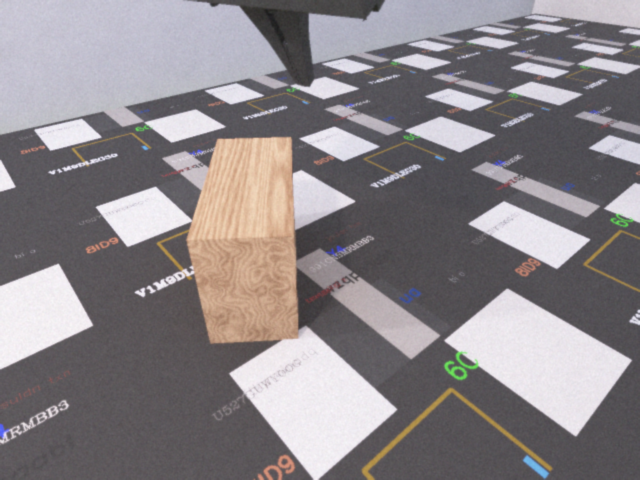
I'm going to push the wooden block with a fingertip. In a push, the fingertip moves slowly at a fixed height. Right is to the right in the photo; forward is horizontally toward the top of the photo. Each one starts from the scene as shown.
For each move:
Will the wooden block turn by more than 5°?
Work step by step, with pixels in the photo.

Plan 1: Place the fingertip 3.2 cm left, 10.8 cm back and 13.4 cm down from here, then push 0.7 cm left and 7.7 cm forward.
Center of mass: (254, 230)
Path: (251, 373) to (255, 284)
The line of the push goes through the center of mass.
That leaves almost no lever to turn it.
Answer: No

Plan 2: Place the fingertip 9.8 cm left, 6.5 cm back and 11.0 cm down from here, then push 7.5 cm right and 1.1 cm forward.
Center of mass: (254, 230)
Path: (152, 291) to (273, 280)
Looking along the push, its line passes 6.8 cm right of the center of mass.
Pushing on the right turns it counterclockwise.
Answer: Yes

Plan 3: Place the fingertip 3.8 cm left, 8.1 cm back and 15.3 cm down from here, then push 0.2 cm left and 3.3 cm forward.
Center of mass: (254, 230)
Path: (250, 355) to (253, 318)
Looking along the push, its line passes 0.1 cm left of the center of mass.
That leaves almost no lever to turn it.
Answer: No

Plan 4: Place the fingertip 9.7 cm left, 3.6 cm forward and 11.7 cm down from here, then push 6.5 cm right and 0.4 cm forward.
Center of mass: (254, 230)
Path: (193, 213) to (272, 210)
Looking along the push, its line passes 2.8 cm left of the center of mass.
Pushing on the left turns it clockwise.
Answer: Yes
